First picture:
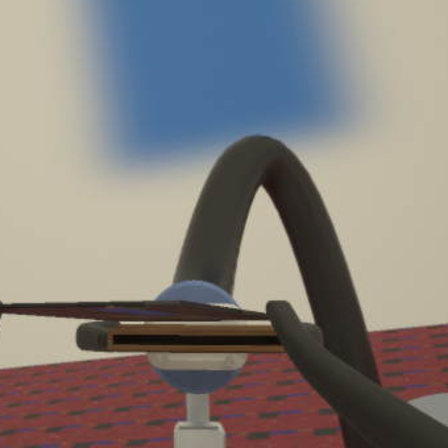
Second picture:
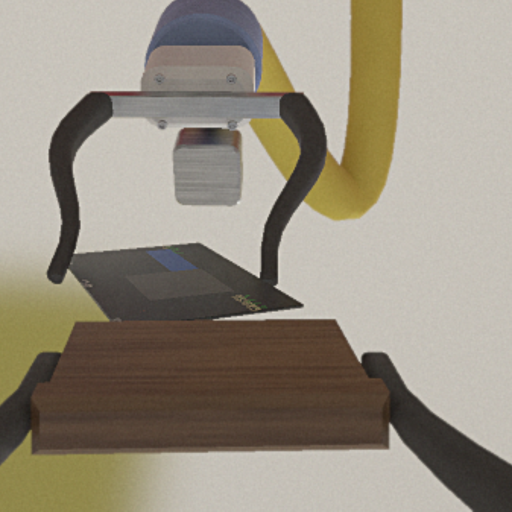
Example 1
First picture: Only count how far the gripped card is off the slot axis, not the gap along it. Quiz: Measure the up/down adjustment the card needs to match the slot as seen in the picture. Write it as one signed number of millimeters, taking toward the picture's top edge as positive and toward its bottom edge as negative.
-6.0 mm
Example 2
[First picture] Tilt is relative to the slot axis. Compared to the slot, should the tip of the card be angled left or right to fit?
Left.
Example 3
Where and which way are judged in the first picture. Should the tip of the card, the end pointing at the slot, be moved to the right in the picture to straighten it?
No
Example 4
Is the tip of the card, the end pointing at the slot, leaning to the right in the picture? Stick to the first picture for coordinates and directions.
Yes
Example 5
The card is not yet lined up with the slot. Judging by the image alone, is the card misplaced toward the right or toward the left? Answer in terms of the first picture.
Toward the right
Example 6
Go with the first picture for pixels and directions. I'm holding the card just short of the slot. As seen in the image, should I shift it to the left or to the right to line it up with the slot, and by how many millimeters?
To the left, 3.3 mm
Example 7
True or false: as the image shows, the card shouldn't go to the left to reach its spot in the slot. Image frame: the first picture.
False
